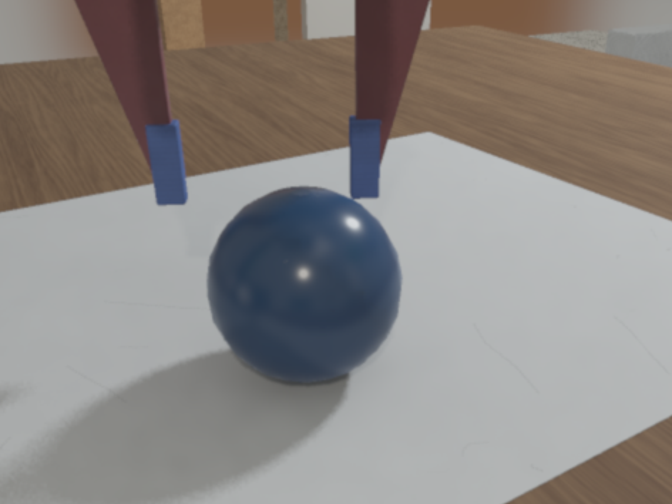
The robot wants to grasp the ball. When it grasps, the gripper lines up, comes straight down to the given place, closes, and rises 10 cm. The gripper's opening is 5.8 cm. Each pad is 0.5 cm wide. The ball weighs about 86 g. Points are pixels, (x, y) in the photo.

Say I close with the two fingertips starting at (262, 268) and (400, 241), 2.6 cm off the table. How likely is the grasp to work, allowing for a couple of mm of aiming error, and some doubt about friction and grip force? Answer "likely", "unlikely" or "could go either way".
unlikely
